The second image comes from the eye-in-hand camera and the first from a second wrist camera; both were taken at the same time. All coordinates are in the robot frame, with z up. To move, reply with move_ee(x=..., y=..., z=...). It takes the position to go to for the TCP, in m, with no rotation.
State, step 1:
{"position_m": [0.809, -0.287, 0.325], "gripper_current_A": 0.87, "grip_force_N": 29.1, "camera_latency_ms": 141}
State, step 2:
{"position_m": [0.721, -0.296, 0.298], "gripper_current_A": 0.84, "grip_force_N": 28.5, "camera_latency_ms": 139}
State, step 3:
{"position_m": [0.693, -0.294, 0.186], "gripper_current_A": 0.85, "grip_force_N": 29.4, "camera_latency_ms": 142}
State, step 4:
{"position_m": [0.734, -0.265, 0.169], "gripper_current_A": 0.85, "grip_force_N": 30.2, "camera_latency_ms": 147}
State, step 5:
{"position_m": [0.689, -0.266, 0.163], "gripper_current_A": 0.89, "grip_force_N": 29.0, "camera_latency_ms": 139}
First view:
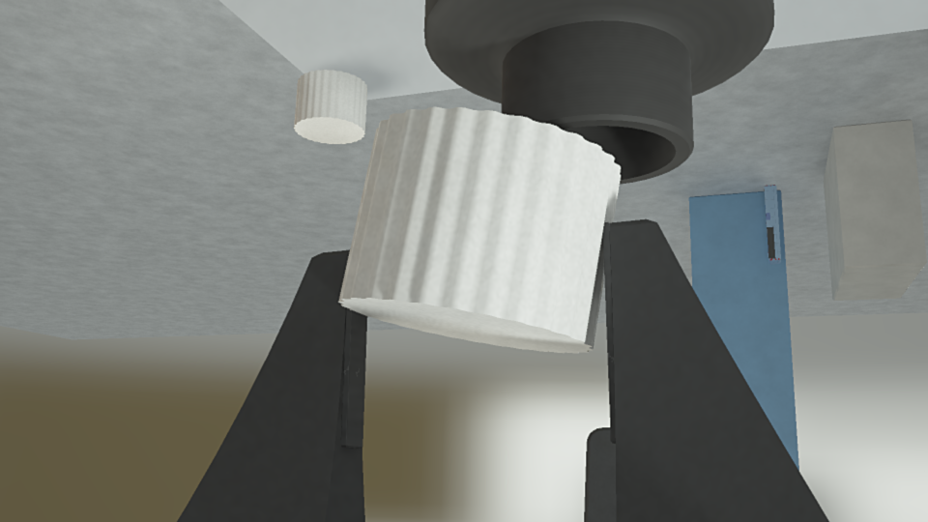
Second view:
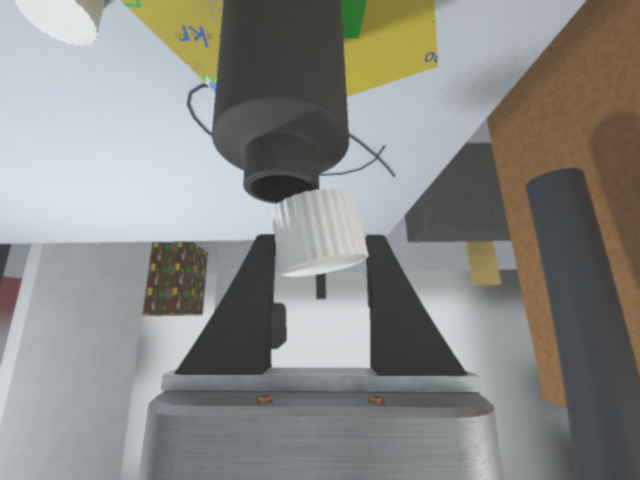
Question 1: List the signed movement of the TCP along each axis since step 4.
[-0.045, -0.001, -0.006]
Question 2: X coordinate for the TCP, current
0.689
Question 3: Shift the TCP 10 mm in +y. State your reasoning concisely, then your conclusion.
Now at [0.689, -0.266, 0.163]
Move by [0.000, 0.010, 0.000]
x: 0.689 + 0.000 = 0.689
y: -0.266 + 0.010 = -0.256
z: 0.163 + 0.000 = 0.163
So: move_ee(x=0.689, y=-0.256, z=0.163)
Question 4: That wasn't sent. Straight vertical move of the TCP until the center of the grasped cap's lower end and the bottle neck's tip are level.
move_ee(x=0.689, y=-0.266, z=0.160)
